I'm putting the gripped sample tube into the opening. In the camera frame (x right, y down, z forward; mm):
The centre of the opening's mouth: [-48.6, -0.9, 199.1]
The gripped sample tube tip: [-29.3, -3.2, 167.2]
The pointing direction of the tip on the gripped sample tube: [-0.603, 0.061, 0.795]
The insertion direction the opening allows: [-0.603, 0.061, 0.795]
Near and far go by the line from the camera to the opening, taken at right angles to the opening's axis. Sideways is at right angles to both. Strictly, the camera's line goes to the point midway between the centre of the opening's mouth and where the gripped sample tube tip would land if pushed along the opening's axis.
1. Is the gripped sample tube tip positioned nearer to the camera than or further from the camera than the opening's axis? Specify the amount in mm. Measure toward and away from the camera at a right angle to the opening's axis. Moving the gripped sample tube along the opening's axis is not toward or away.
Nearer, 3.8 mm
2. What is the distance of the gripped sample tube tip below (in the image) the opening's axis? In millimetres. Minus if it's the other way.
-0.6
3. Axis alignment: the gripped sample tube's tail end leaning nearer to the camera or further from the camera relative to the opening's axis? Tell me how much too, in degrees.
0°
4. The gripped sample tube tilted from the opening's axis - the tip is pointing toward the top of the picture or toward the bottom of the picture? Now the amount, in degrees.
0°
